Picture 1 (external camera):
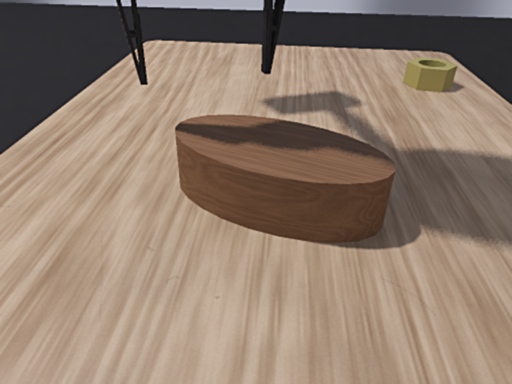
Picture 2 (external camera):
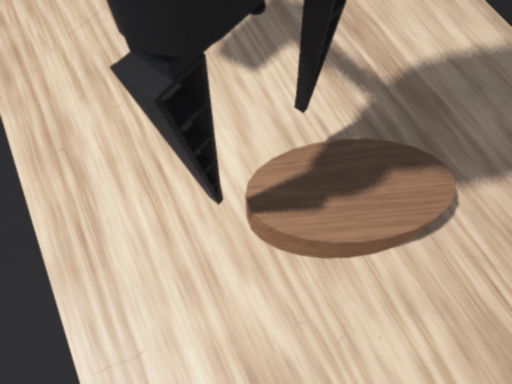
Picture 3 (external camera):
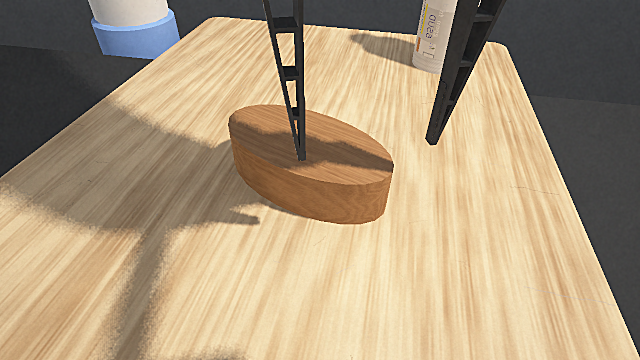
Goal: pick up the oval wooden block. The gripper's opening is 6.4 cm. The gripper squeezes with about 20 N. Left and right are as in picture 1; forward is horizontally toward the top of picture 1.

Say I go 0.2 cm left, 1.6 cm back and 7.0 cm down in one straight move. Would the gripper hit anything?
Yes
